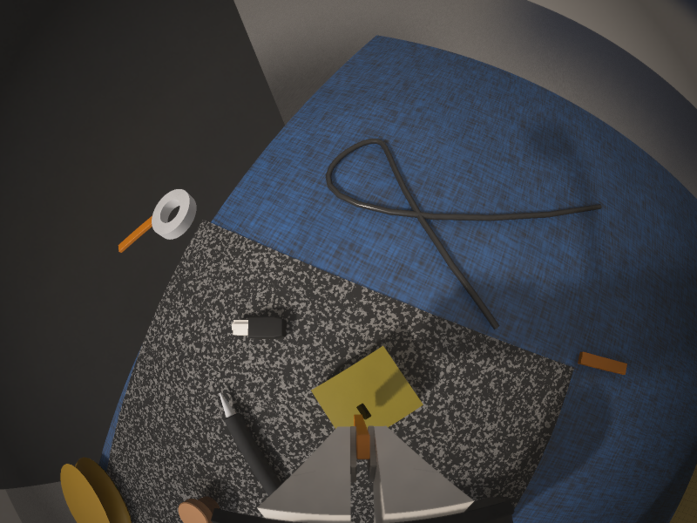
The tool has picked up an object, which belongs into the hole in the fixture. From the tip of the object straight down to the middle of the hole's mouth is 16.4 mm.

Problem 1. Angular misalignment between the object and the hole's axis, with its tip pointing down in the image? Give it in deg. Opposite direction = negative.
4.1
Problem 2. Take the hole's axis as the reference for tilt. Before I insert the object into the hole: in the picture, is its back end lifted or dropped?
Lifted
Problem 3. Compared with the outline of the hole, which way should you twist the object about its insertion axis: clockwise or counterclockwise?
Twist it counterclockwise.
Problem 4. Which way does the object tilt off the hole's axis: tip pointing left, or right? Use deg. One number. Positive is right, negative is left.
-6.7
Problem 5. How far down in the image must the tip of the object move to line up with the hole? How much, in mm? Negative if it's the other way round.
-4
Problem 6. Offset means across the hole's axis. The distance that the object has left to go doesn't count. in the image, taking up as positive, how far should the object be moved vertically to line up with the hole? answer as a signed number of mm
+4 mm
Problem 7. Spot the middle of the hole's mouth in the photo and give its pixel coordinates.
[363, 411]
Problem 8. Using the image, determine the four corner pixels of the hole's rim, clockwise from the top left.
[355, 406], [363, 402], [371, 416], [364, 420]
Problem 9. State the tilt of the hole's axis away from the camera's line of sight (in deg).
11.6°
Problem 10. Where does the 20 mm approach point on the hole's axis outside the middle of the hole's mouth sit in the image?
[361, 417]
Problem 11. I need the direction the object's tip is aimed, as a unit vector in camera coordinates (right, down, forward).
[0.00, 0.40, 0.92]
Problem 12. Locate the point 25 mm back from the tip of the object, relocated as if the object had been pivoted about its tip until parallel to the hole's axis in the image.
[353, 433]
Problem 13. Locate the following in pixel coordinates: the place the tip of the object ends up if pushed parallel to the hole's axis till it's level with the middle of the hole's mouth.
[360, 416]
